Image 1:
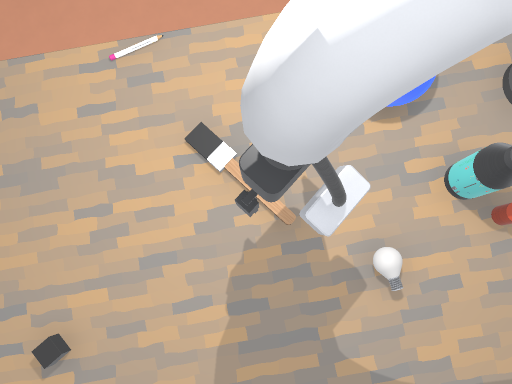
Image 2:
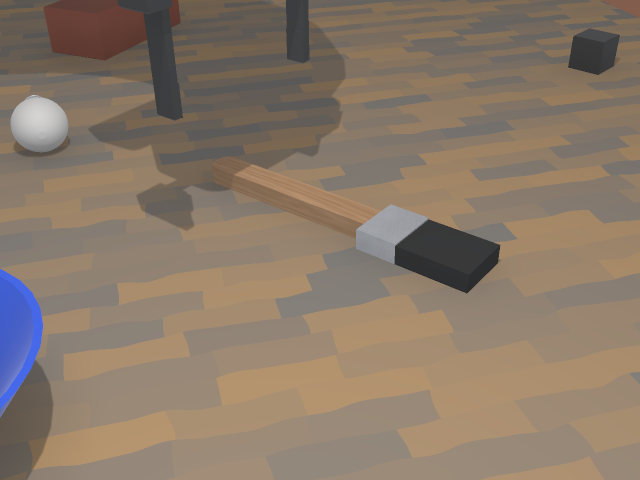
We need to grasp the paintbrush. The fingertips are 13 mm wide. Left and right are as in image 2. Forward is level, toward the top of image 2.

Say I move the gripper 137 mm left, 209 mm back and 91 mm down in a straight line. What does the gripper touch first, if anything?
The bowl
